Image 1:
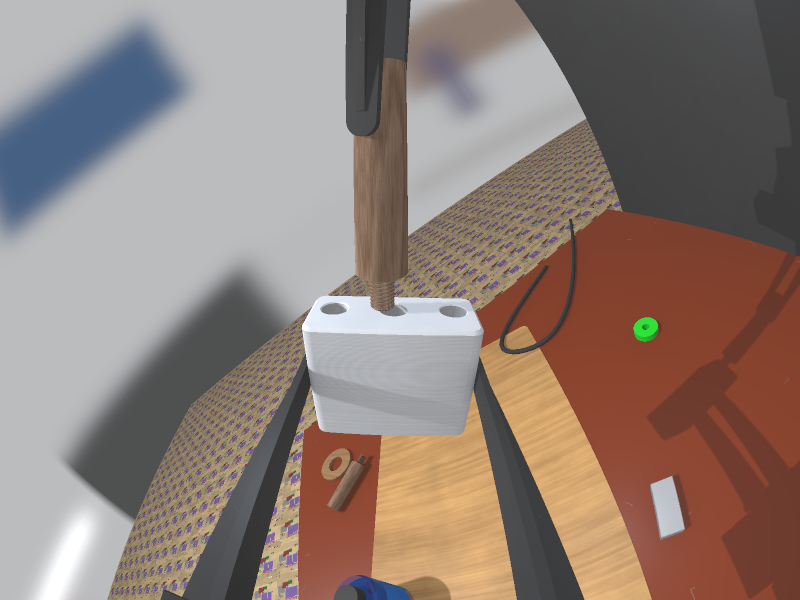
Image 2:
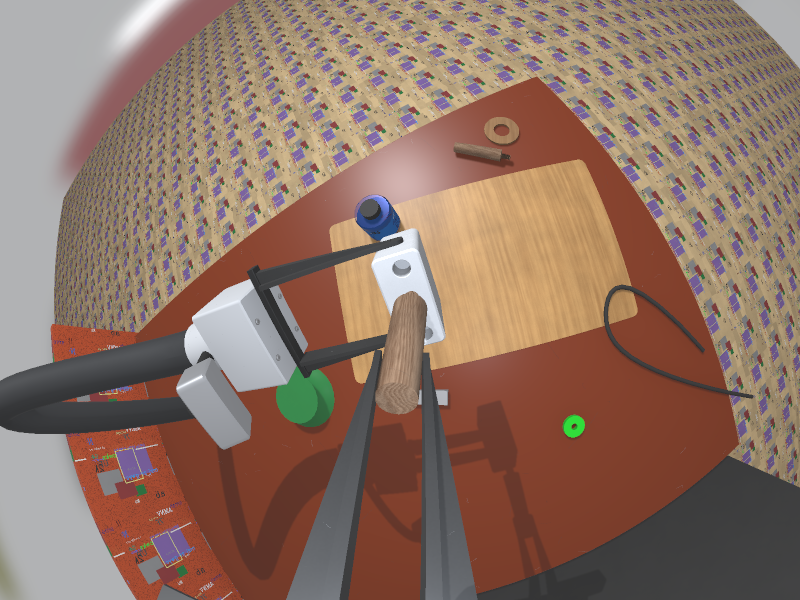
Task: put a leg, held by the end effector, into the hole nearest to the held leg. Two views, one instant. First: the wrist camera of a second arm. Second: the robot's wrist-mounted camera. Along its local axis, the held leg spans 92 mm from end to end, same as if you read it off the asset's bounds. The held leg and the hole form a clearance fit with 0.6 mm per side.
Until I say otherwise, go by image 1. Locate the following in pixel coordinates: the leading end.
[382, 305]

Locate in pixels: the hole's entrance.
[393, 309]

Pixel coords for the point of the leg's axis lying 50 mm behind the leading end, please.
[380, 179]

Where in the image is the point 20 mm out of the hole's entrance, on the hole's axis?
[394, 262]

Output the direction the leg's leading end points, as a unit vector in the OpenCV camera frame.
[-0.01, 0.89, 0.46]

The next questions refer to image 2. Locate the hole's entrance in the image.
[413, 303]

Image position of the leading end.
[411, 297]

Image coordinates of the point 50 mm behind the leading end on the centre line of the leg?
[405, 341]

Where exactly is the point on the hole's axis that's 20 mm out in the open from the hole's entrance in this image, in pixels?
[413, 318]

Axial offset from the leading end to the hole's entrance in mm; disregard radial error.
1 mm

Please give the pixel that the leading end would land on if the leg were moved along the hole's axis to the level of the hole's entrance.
[411, 296]

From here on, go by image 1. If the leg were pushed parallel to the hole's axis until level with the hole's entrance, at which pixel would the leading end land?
[382, 308]

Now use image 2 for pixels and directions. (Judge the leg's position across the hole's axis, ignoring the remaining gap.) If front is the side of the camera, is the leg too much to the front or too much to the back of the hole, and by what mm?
Too much to the front, 4 mm.

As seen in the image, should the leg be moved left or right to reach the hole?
Right

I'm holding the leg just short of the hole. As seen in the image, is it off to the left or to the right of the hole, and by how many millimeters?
To the left, 1 mm

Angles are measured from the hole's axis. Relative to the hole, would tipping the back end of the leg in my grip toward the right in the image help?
Yes
